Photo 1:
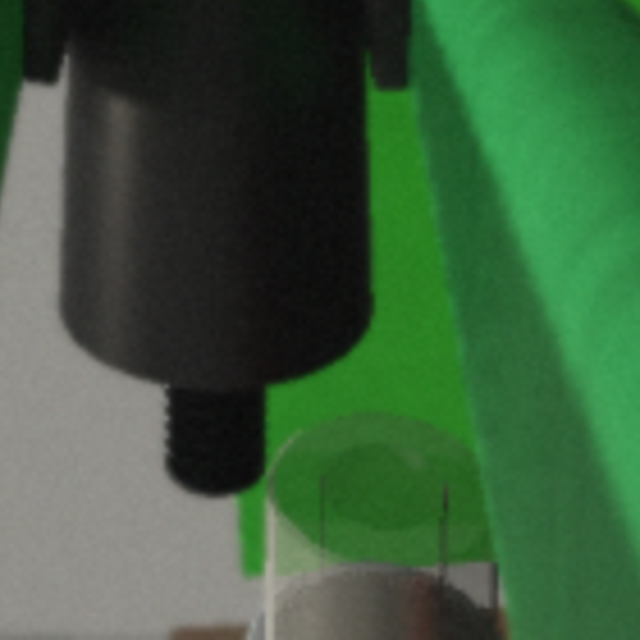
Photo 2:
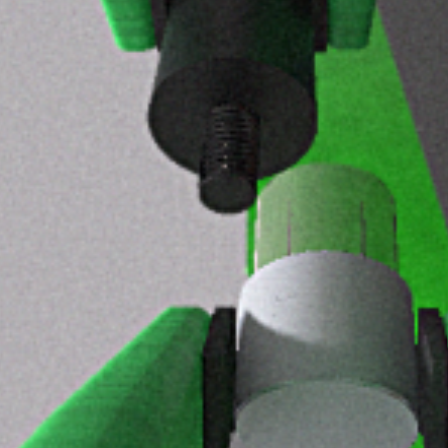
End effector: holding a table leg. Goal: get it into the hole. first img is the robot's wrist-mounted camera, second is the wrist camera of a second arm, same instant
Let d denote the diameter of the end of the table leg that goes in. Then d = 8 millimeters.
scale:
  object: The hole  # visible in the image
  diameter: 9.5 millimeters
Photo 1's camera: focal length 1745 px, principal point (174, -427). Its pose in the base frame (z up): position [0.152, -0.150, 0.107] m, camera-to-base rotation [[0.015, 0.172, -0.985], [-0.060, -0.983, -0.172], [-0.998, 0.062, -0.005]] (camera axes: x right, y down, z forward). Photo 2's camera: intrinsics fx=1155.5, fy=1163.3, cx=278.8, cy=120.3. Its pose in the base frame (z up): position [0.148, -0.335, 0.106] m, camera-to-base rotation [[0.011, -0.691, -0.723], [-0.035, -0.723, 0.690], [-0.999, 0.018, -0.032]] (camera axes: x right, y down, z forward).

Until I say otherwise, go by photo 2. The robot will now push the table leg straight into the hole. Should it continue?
Not yet. Tilt the table leg's rear end 3° toward the camera, pivoting on its leading end. Shift the table leg 12.8 mm right. Then push it straight in.
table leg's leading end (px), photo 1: (215, 466)
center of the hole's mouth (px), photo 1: (383, 485)
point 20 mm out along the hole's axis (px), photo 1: (389, 242)
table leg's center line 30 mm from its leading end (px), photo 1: (216, 88)
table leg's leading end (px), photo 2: (227, 196)
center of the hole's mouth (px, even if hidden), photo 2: (326, 206)
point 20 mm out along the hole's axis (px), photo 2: (326, 95)
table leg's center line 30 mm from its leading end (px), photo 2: (238, 45)
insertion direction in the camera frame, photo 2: [-0.03, 0.72, -0.69]
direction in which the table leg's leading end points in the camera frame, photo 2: [-0.02, 0.69, -0.72]
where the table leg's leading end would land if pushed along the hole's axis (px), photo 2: (226, 204)
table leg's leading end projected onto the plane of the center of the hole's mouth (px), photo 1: (215, 484)
